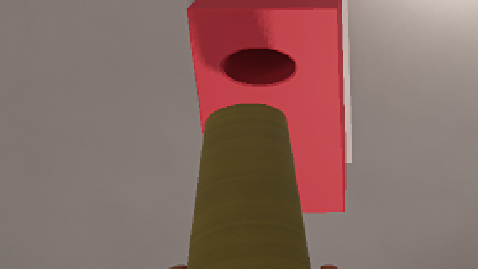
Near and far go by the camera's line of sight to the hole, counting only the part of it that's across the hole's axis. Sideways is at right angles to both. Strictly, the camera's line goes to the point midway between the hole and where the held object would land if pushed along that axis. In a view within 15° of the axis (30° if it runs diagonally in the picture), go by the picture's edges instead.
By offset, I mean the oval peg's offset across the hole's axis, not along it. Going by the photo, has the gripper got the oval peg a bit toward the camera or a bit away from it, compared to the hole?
A bit away from the camera, 4.3 mm.
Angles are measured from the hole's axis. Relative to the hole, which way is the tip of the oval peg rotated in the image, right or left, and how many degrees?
Left, 8 degrees
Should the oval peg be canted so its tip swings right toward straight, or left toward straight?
Right
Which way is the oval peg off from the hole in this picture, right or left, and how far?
Right, 1.8 mm
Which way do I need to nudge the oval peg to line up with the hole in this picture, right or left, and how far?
Left, 1.8 mm
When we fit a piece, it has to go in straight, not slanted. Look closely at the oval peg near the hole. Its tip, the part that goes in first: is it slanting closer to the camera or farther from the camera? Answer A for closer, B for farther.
B
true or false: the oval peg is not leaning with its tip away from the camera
false
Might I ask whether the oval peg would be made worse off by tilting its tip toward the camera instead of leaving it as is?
No
